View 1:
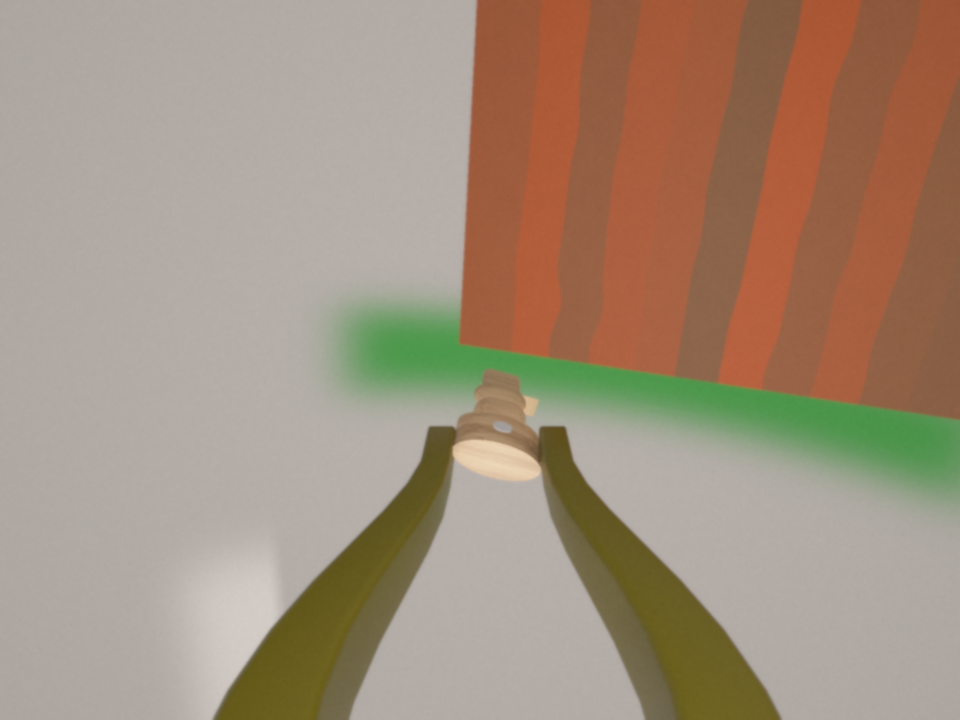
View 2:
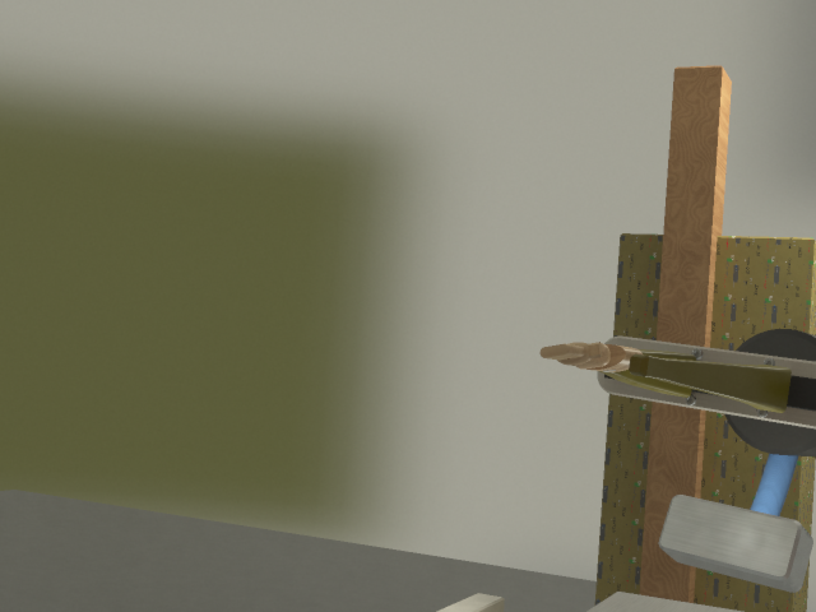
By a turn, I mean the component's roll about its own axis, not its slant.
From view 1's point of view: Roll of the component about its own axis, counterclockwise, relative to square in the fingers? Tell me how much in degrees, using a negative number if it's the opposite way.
-16

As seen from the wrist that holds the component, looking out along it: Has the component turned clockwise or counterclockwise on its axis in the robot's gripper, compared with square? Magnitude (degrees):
Clockwise, 16°
